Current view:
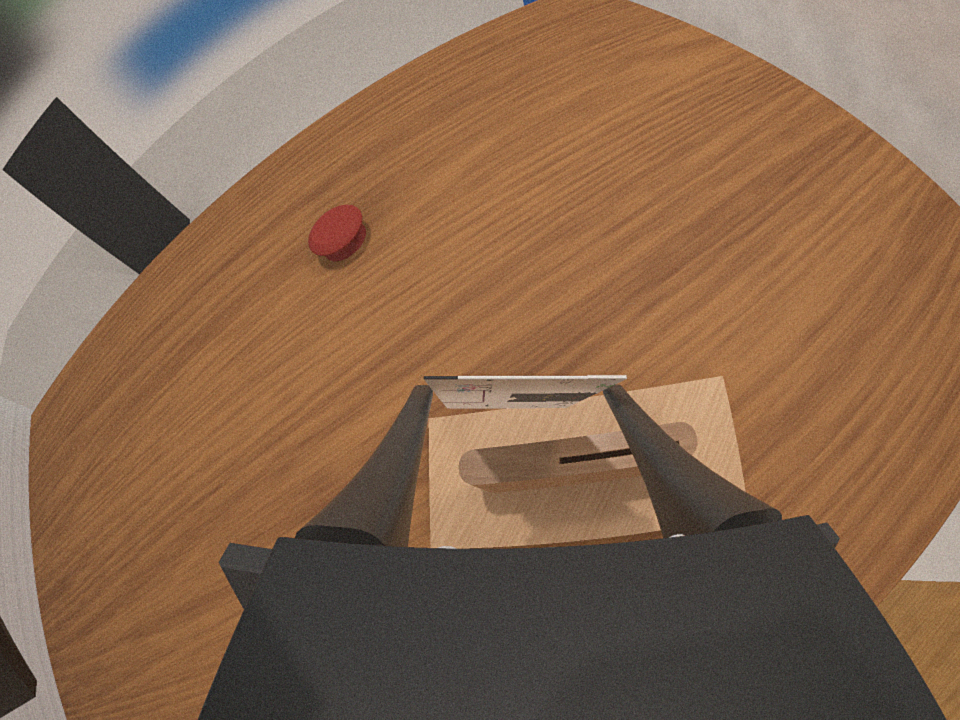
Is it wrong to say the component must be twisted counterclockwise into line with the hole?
No
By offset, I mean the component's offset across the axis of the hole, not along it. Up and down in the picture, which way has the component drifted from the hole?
Up
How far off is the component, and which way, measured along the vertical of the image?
22 mm toward the top
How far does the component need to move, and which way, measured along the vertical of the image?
22 mm toward the bottom
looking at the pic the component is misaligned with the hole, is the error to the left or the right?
to the left
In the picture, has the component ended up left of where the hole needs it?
Yes
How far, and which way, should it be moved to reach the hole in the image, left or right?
48 mm right
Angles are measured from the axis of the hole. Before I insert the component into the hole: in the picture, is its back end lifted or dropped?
Dropped
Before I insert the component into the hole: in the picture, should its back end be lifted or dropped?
Lifted
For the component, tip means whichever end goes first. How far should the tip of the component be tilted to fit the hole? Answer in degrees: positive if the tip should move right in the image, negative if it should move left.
+16°
